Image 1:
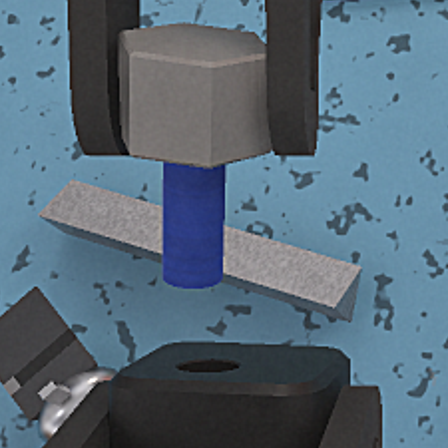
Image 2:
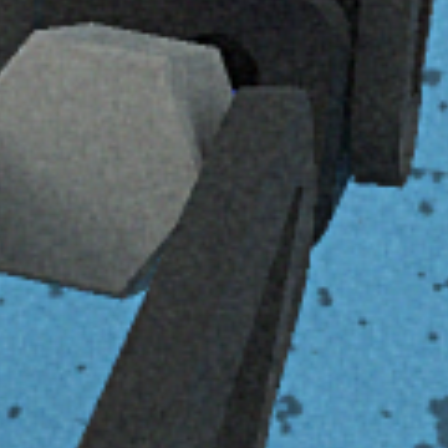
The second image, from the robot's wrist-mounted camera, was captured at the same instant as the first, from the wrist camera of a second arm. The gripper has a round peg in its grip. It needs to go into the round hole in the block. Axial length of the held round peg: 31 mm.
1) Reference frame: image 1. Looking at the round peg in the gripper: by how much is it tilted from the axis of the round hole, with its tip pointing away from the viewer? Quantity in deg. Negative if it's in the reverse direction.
15.6
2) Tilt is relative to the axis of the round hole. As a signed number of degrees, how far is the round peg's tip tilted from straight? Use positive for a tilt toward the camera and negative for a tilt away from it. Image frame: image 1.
-15.6°
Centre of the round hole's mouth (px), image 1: (208, 365)
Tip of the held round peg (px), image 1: (192, 276)
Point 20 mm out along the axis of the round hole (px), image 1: (207, 210)
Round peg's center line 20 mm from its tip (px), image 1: (195, 126)
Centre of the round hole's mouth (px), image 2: (213, 79)
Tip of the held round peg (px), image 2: (206, 127)
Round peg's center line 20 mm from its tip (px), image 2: (126, 151)
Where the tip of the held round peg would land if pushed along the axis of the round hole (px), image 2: (236, 80)
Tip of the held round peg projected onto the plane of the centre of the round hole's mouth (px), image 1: (193, 365)
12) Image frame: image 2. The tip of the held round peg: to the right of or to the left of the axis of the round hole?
Right
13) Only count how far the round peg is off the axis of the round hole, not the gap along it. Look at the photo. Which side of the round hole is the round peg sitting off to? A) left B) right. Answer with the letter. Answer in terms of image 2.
B
